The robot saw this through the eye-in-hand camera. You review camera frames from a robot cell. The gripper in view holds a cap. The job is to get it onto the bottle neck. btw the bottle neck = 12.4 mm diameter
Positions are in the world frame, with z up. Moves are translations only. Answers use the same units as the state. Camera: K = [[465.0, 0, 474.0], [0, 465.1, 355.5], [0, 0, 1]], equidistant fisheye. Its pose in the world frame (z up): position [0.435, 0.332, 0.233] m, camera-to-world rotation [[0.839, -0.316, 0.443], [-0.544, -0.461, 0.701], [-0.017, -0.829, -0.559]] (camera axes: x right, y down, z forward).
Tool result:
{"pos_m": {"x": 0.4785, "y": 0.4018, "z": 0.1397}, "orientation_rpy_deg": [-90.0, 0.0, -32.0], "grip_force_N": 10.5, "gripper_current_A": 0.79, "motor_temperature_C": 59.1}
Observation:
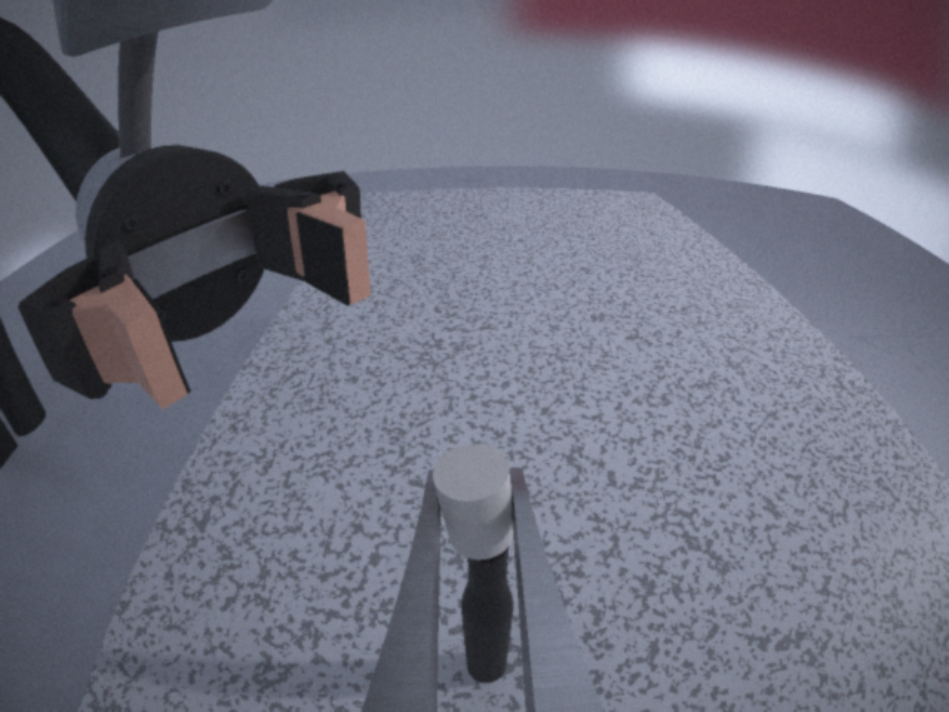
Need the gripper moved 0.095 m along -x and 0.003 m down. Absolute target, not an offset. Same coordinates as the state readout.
{"x": 0.3835, "y": 0.4018, "z": 0.1367}
